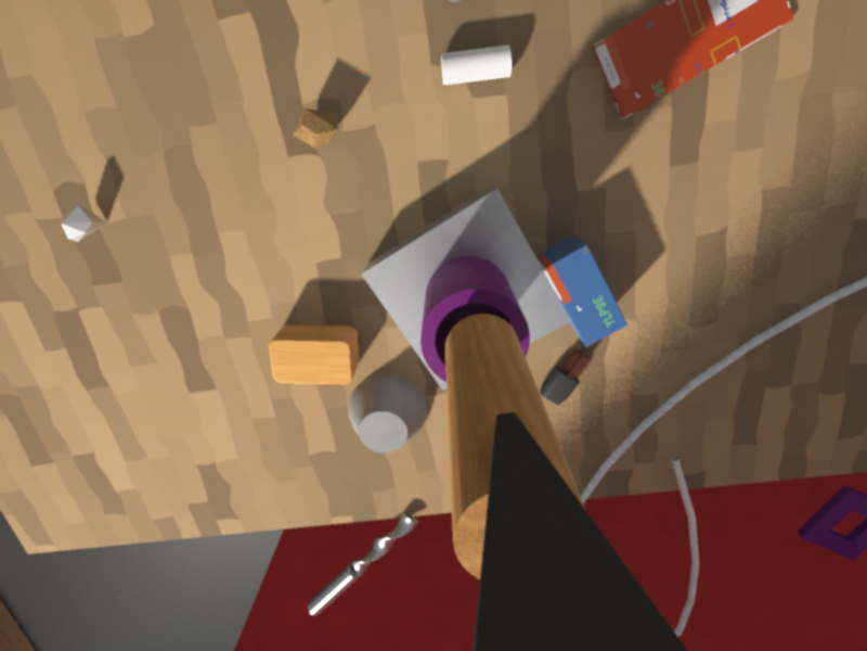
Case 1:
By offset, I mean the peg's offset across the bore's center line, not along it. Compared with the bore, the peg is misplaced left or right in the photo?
Right
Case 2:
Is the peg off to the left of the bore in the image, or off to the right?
It's off to the right.
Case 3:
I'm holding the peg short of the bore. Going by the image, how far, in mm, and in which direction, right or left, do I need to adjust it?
2.2 mm, left
